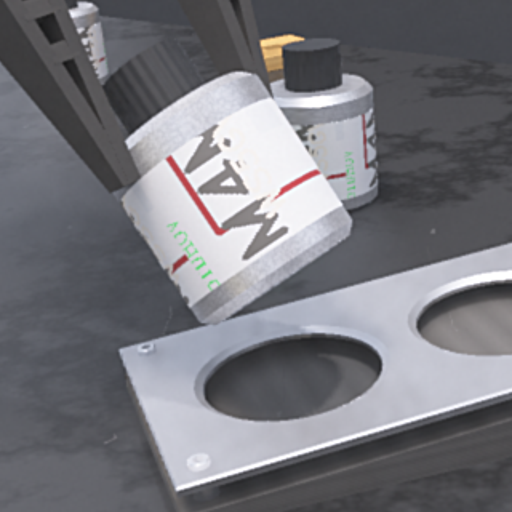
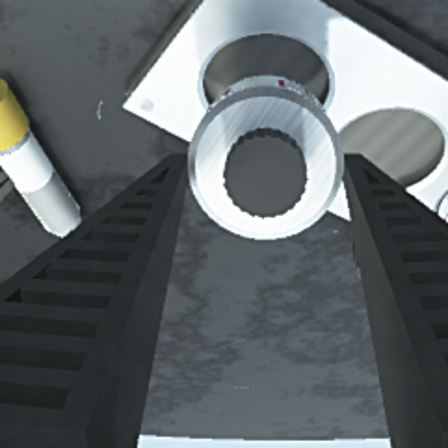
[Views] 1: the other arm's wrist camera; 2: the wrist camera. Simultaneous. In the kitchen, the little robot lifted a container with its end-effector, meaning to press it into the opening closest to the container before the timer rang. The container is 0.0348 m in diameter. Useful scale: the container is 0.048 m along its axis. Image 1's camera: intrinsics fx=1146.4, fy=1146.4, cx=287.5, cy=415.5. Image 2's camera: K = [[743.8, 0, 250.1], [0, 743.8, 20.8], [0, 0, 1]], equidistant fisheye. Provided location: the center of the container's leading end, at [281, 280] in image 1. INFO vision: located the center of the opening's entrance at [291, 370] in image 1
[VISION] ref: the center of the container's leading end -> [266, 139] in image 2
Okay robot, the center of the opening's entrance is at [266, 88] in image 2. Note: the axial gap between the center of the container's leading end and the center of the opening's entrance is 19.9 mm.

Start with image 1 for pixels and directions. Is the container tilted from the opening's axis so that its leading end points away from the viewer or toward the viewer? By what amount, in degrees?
toward, 23°
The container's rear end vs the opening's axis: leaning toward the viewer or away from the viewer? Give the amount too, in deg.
away, 23°
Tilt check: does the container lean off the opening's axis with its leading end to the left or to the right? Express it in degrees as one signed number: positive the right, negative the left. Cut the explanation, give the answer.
24
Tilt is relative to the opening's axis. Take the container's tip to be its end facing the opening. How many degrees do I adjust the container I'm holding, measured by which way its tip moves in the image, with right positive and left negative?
-24°
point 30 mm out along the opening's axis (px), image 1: [266, 230]
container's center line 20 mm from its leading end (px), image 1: [223, 192]
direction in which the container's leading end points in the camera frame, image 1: [0.56, 0.83, 0.09]
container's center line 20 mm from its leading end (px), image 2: [265, 153]
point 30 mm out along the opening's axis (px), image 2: [266, 161]
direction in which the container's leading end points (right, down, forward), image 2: [0.02, 0.00, 1.00]
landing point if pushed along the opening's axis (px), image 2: [266, 92]
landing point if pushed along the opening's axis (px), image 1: [297, 372]
